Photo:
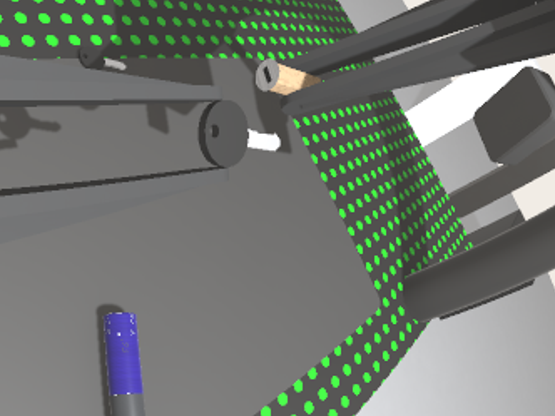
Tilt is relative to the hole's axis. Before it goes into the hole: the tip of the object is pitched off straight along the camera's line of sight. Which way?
Away from the lens
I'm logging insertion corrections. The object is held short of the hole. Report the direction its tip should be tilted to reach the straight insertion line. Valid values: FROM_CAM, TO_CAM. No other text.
TO_CAM
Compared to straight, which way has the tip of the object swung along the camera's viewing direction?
Away from the camera
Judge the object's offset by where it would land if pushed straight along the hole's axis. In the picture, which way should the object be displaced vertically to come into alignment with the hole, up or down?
Up
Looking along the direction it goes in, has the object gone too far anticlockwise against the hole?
No
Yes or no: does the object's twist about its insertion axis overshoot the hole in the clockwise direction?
Yes
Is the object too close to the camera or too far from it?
Too close
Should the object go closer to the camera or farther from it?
Farther
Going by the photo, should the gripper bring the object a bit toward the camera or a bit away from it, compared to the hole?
A bit away from the camera, 14.3 mm.
